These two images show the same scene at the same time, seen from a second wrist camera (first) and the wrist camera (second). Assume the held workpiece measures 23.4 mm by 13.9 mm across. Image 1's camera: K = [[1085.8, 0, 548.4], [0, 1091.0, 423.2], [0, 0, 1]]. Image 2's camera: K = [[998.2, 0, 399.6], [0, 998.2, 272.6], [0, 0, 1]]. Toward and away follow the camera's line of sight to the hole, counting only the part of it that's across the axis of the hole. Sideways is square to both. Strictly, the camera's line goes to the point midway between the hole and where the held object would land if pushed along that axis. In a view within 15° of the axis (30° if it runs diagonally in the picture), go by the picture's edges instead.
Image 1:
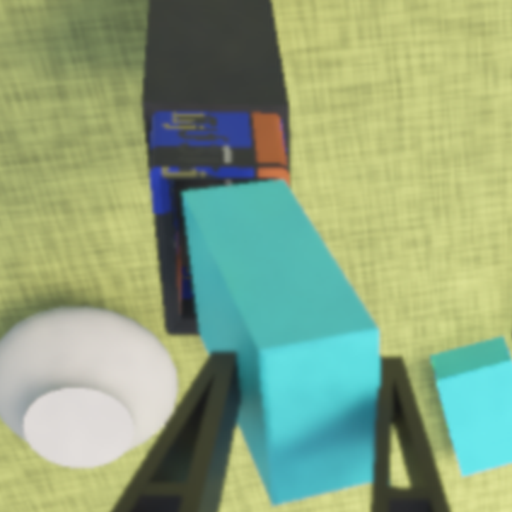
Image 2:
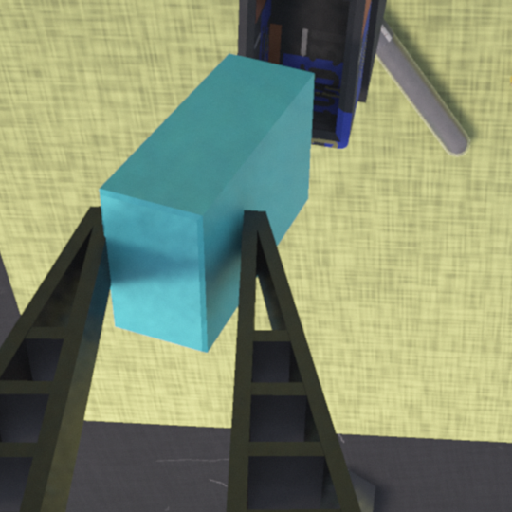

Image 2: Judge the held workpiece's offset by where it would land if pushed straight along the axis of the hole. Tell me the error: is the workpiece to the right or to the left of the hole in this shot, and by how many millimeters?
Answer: To the left, 0.7 millimeters
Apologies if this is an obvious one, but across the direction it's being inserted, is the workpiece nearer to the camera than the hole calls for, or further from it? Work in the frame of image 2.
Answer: further
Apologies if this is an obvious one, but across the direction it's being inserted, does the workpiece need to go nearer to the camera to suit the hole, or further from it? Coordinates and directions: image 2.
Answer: nearer
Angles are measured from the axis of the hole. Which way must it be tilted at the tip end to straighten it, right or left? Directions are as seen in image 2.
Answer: left
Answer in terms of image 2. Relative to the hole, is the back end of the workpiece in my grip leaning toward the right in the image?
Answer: No
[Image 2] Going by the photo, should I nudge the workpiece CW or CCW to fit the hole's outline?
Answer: Nudge it 2° CW.
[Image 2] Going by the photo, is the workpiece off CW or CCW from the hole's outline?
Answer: It's off 2° CCW.
